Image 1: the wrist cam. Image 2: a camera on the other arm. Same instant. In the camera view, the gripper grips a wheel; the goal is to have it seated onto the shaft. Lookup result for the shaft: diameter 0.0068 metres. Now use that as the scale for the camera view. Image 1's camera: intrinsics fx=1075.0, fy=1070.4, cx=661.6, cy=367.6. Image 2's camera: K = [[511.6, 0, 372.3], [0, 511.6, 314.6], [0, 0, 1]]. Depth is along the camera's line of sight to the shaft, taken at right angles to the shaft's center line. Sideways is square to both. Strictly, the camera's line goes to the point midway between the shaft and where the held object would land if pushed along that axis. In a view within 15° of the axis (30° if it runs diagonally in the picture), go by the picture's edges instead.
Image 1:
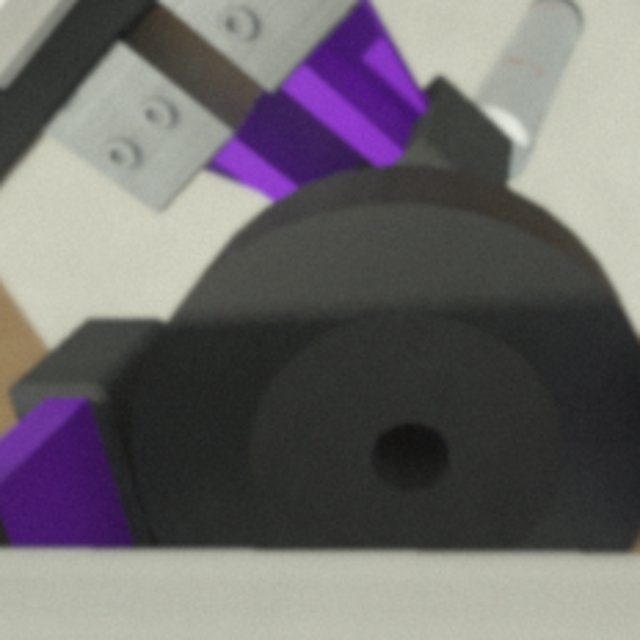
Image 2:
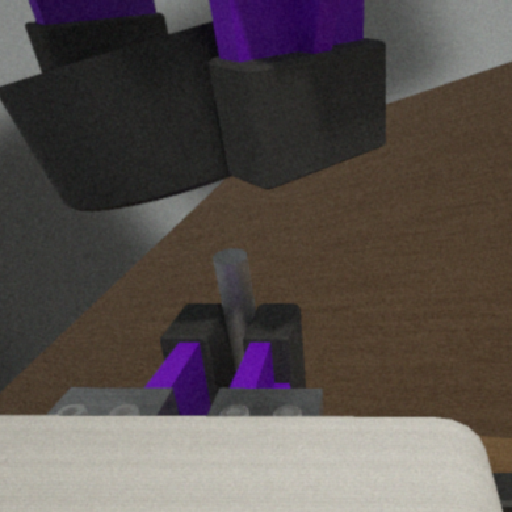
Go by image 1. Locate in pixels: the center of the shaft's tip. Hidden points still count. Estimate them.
[411, 298]
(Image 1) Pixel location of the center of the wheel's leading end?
[416, 384]
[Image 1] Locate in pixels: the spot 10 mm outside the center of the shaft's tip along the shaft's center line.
[392, 333]
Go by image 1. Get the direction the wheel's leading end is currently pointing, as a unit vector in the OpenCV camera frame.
[-0.18, -0.36, 0.91]
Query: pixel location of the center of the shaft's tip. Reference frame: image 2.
[230, 256]
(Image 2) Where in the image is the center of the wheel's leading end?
[203, 153]
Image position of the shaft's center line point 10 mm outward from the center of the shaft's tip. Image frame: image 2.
[221, 210]
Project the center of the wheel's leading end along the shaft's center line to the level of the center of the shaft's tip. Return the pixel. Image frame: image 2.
[221, 246]
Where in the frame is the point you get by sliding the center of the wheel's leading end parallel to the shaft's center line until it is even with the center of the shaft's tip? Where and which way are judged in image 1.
[449, 307]
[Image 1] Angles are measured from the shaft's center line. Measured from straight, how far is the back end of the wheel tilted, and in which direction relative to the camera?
13°, toward the camera
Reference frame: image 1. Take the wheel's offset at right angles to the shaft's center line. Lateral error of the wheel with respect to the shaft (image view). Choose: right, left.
Right
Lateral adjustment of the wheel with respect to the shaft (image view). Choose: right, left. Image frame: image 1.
Left
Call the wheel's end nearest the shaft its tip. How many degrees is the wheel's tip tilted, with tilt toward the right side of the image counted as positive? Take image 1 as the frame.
-7°
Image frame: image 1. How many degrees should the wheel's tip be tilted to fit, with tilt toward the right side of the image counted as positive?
7°
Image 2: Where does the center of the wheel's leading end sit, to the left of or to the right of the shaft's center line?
Left
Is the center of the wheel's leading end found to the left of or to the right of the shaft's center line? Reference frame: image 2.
Left
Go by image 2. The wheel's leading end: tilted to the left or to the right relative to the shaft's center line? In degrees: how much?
Right, 13 deg
